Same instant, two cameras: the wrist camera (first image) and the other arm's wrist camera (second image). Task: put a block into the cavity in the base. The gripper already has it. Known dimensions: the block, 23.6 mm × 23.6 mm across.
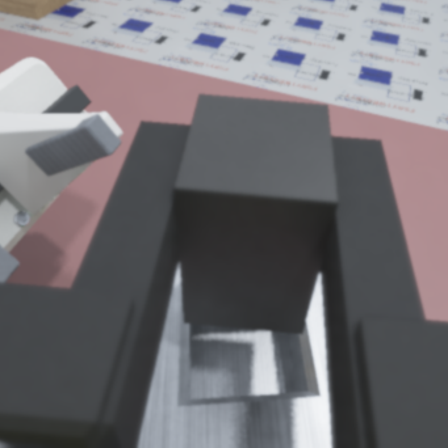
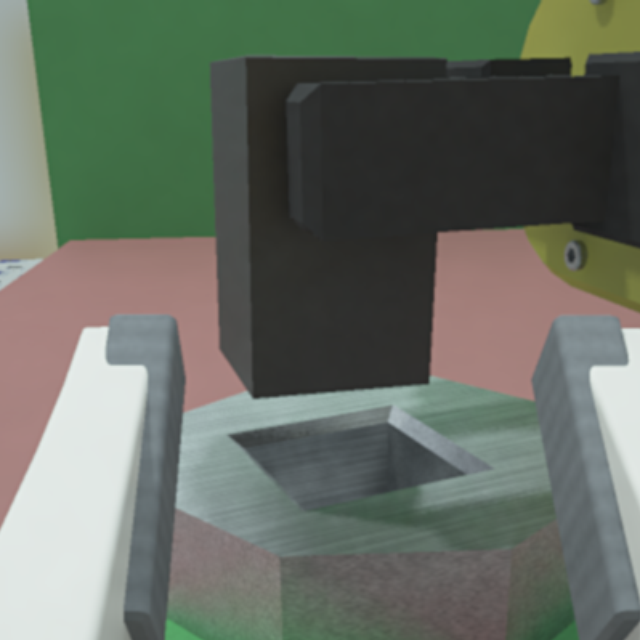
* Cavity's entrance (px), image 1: (244, 332)
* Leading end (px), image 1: (247, 276)
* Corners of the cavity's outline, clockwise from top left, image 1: (189, 285), (291, 281), (309, 387), (187, 395)
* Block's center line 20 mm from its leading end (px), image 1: (252, 218)
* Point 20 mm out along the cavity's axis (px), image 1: (249, 281)
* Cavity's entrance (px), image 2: (353, 450)
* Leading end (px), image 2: (318, 366)
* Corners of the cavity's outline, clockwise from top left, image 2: (243, 436), (388, 410), (475, 466), (310, 502)
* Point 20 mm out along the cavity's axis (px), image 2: (353, 317)
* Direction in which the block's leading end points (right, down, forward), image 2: [0.00, 0.93, 0.36]
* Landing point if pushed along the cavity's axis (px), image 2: (319, 456)
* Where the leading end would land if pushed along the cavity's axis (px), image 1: (244, 310)

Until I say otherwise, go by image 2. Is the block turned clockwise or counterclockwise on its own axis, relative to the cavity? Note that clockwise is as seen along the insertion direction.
Clockwise

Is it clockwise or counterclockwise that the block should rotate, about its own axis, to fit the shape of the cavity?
Counterclockwise

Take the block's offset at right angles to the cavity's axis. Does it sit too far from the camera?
No.

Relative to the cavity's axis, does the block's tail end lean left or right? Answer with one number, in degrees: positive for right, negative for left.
+1

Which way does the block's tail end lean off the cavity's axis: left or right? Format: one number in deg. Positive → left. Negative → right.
-1

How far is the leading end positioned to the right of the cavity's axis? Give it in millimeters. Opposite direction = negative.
-5.0

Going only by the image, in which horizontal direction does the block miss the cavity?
Leftward

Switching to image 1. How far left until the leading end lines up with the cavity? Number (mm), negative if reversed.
-0.4
